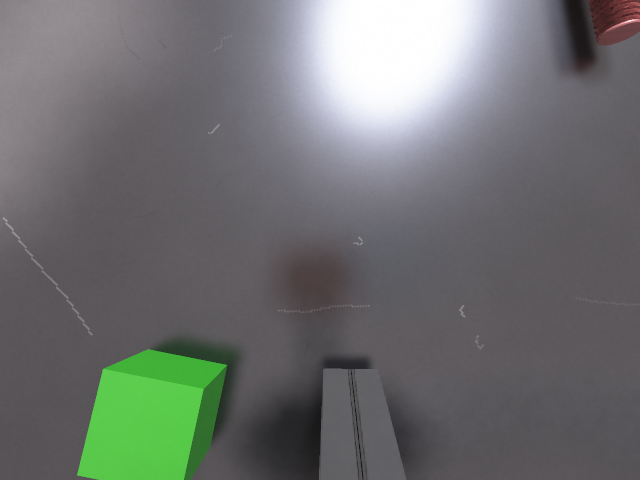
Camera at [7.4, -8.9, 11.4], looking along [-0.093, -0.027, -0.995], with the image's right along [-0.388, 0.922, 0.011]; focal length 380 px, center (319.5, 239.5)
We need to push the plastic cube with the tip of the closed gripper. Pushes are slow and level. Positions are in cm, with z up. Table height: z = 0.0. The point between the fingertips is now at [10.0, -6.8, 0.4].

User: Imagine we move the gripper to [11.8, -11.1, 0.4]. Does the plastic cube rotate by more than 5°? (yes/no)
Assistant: yes
